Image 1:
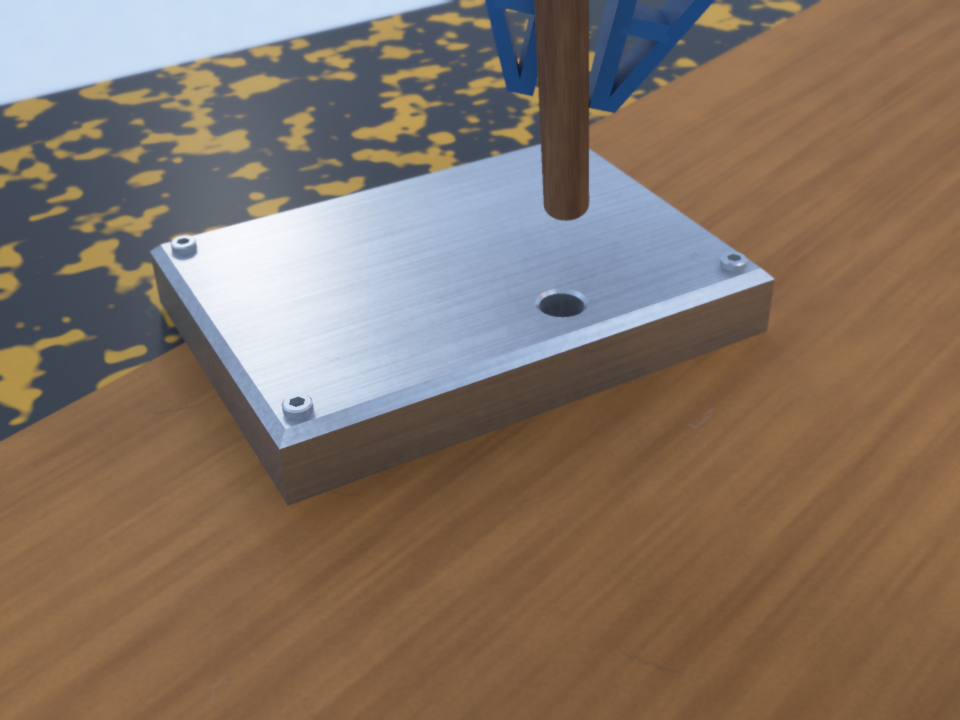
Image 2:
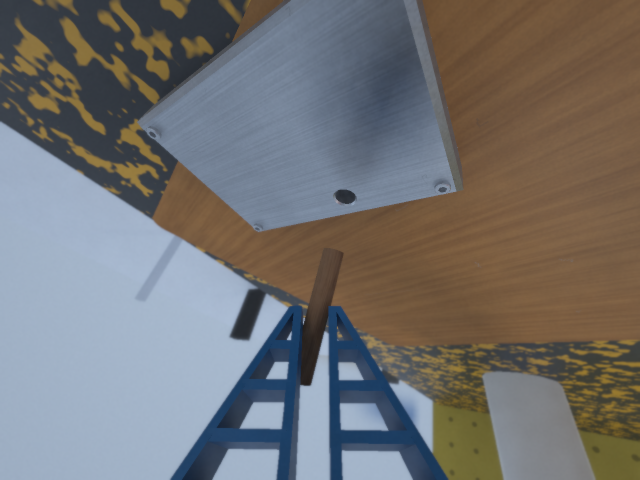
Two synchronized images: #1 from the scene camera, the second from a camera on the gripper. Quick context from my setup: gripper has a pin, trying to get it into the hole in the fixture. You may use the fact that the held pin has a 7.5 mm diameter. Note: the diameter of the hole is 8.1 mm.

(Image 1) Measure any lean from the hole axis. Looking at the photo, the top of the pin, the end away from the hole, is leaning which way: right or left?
left
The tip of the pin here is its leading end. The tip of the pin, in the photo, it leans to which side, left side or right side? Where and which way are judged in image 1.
right
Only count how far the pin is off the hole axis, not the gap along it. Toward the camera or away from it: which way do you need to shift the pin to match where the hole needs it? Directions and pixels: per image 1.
Away
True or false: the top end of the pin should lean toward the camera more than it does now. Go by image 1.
False
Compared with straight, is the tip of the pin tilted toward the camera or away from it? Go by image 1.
The tip is tilted 19° away from the camera.
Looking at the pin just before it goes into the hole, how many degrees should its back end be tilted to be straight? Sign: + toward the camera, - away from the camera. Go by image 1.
-19°
